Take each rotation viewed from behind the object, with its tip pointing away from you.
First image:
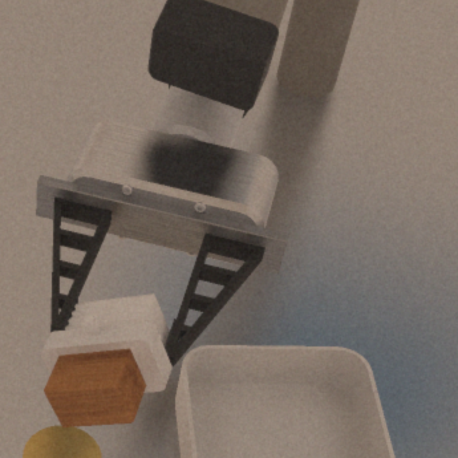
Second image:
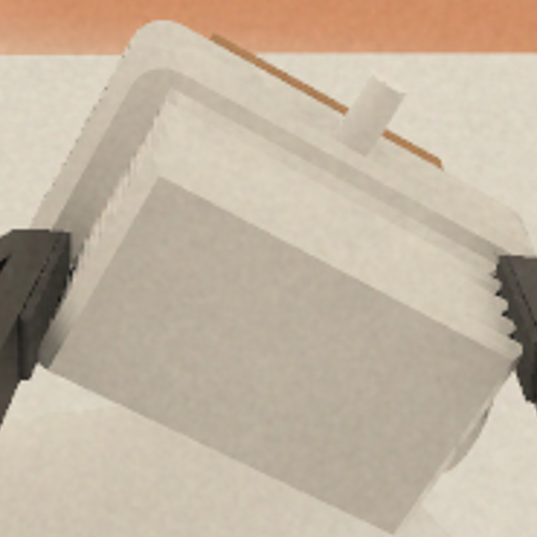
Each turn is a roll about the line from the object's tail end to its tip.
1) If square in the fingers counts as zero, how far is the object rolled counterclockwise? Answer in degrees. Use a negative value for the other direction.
-26

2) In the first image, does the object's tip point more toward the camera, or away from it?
Toward
